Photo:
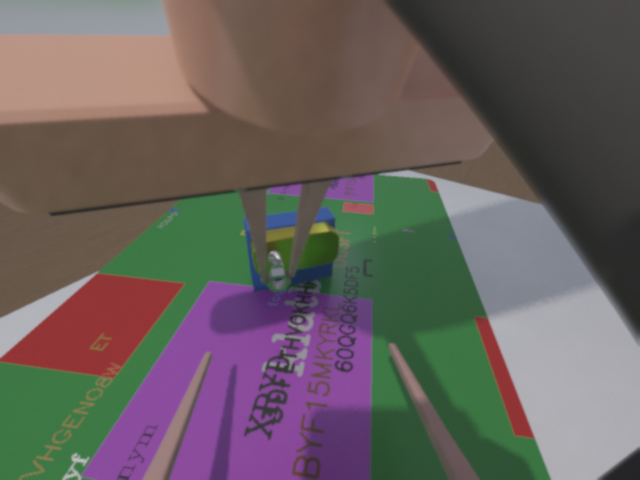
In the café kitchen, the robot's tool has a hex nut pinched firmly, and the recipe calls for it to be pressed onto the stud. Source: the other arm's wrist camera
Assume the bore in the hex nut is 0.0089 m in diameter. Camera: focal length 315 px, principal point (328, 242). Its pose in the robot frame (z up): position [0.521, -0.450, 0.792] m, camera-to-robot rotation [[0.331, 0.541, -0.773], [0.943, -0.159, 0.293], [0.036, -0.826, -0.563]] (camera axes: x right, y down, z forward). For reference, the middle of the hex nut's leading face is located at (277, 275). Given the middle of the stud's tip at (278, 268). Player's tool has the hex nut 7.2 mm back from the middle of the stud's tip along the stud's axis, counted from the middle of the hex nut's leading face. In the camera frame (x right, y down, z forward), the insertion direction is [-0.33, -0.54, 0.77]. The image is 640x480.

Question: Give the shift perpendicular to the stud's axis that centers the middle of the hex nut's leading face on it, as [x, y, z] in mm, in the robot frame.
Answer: [0.0, 1.7, -0.1]
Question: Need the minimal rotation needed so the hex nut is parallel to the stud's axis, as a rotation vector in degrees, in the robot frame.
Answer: [0, -2, 7]
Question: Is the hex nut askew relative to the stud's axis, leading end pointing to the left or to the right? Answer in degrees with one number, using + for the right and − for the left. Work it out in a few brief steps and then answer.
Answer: Leading end at (277, 275)
10 mm back along its center line: (279, 287)
If it were straight, that would be at (281, 286)
The difference has a component of 2.2 px to the left
At about 1.72 px/mm, that's 2.2 / 1.72 = 1.3 mm
Its rear end leans asin(1.3 / 10) = 7° that way, so its leading end points to the right
So: 7
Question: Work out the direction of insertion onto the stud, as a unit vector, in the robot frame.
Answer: [-1.00, 0.00, 0.00]
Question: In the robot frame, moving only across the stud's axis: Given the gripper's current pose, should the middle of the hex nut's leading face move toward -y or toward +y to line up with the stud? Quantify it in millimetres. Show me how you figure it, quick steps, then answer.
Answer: Move to the right ≈ 1.6 mm, along [0.00, 0.98, 0.19]
Move further from the camera ≈ 0.4 mm, along [0.00, 0.19, -0.98]
y: 1.6 × 0.98 + 0.4 × 0.19 = 1.6 mm
So: 1.6 mm +y
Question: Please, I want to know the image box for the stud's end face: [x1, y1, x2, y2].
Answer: [272, 263, 284, 273]
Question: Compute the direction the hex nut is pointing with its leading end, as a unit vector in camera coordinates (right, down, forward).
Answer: [-0.21, -0.59, 0.78]
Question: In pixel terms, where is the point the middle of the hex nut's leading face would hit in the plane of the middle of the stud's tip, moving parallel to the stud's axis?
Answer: (275, 268)
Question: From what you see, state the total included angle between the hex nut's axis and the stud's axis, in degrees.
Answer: 8
